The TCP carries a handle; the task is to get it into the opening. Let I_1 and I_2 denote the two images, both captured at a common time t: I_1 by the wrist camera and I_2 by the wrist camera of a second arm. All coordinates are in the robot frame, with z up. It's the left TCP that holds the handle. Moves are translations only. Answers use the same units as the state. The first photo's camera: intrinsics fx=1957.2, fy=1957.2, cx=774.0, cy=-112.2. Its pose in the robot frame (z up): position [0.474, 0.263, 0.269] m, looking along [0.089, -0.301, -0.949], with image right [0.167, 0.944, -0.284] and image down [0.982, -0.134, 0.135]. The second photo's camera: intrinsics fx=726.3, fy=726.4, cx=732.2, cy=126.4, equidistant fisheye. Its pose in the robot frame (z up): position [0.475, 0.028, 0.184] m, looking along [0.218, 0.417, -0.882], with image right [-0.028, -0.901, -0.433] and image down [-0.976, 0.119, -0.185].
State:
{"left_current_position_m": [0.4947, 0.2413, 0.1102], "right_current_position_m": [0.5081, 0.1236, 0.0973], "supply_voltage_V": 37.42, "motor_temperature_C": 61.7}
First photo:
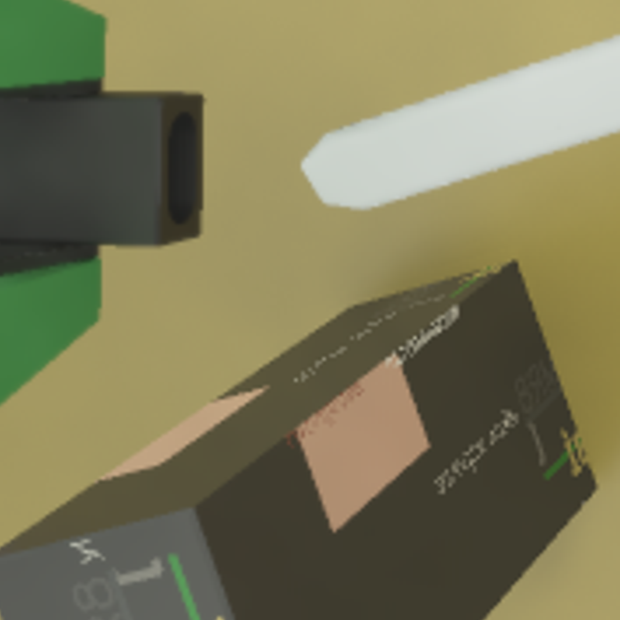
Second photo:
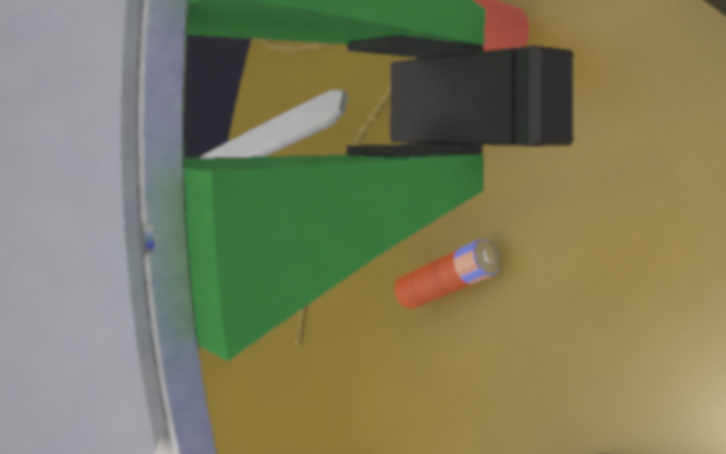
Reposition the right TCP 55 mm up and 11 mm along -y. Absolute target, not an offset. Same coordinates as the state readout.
[0.5081, 0.1126, 0.1523]
